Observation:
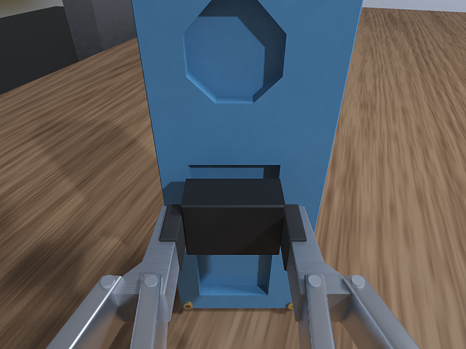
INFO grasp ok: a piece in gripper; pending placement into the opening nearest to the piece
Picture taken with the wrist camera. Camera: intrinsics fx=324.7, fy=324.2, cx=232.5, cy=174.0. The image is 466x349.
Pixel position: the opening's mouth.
(234, 191)
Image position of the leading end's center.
(232, 203)
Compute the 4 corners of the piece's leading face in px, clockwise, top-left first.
(187, 179), (278, 179), (273, 224), (192, 224)
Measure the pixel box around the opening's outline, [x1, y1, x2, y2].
[187, 164, 280, 214]
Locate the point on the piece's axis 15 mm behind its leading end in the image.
(232, 224)
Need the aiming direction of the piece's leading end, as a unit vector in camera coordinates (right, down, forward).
[0.00, -0.58, 0.81]
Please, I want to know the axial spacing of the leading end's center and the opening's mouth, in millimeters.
9.8
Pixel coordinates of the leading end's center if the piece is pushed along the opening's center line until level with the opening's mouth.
(232, 190)
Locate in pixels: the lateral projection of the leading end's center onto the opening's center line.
(234, 203)
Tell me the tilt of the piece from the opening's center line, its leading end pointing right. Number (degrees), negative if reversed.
0
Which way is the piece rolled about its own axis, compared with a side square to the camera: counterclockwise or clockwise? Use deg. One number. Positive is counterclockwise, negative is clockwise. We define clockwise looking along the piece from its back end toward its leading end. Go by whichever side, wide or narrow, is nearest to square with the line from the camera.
0
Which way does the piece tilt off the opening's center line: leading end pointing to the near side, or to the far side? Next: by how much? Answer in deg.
0°
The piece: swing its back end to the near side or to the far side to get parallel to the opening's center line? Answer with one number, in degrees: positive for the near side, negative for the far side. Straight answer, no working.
0
